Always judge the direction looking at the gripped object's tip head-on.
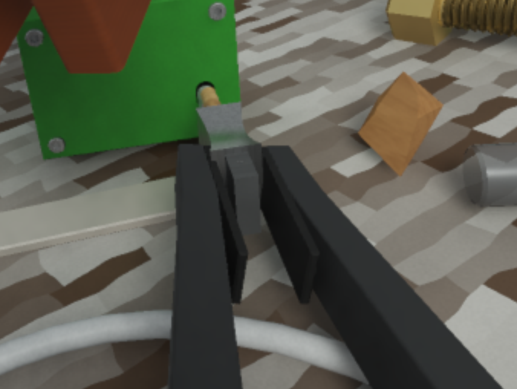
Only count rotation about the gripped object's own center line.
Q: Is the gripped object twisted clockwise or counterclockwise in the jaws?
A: Clockwise
